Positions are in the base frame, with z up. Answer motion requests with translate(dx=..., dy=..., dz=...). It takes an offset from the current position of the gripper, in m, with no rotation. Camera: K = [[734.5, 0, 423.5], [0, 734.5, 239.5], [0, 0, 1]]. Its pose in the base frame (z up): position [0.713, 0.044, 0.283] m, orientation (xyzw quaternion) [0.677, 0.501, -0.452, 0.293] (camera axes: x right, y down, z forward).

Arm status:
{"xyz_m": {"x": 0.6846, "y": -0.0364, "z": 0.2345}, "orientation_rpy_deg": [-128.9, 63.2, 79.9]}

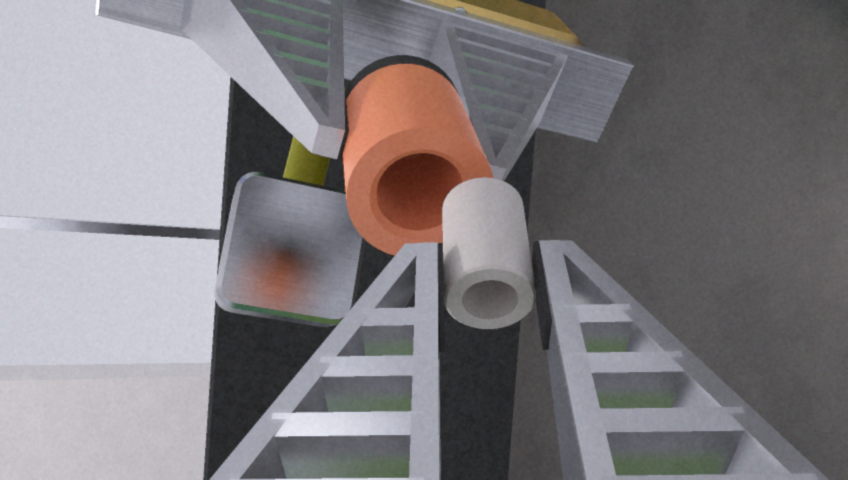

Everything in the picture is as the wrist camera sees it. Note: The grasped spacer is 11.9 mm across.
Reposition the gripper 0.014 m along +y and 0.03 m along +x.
translate(dx=0.0300, dy=0.0140, dz=0.0000)
